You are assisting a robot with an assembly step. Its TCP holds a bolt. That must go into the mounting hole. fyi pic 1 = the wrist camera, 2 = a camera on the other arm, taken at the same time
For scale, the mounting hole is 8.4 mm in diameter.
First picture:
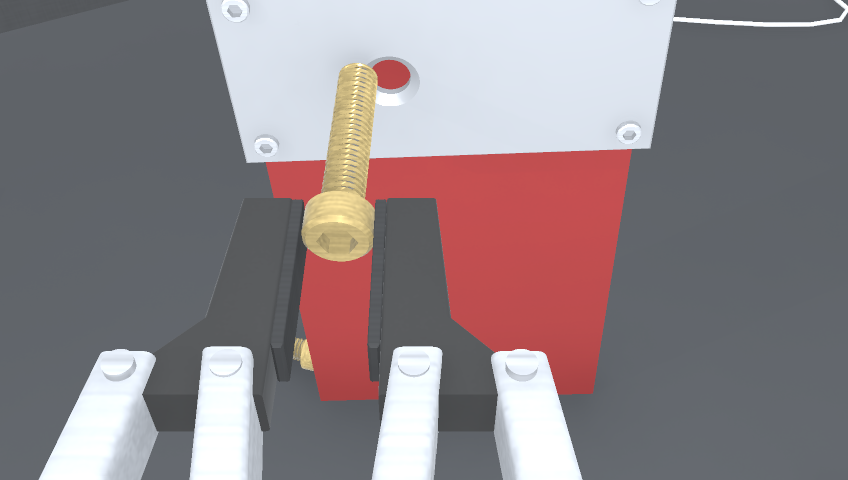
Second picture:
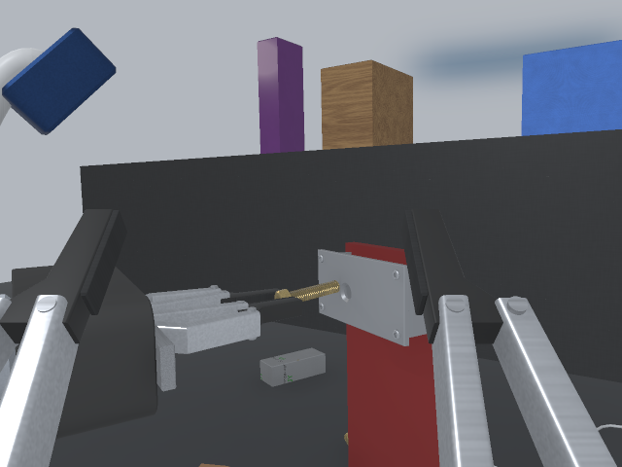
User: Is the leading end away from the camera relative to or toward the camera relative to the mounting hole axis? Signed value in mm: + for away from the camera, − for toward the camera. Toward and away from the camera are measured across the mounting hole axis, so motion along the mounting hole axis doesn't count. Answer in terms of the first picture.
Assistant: -2
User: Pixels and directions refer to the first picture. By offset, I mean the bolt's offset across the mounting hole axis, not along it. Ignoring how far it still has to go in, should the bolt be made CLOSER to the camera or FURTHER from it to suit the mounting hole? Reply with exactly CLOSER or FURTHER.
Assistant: FURTHER
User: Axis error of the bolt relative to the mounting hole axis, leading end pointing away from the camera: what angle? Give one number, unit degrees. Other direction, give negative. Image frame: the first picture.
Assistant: -6
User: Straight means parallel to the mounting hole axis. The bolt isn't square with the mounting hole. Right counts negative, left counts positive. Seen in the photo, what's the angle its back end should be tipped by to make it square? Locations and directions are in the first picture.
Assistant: -2°
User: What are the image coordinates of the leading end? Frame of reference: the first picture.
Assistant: [358, 77]
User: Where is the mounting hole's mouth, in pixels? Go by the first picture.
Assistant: [389, 81]
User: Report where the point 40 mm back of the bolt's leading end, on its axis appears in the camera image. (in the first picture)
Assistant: [338, 235]
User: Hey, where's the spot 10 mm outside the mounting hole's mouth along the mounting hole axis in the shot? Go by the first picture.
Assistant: [388, 112]
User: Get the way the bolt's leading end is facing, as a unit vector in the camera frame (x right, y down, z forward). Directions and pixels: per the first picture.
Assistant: [0.04, -0.79, 0.62]
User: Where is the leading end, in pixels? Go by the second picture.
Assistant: [336, 286]
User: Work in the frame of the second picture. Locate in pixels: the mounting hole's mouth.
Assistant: [345, 292]
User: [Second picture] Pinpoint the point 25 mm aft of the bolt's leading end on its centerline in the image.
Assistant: [302, 294]
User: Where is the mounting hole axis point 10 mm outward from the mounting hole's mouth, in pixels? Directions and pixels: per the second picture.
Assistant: [332, 294]
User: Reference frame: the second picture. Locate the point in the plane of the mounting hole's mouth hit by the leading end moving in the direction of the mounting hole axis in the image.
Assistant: [340, 285]
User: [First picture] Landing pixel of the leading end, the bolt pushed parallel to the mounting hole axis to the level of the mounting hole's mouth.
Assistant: [359, 69]
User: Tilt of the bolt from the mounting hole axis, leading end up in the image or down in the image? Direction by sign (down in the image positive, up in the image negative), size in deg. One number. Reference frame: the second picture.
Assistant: -5
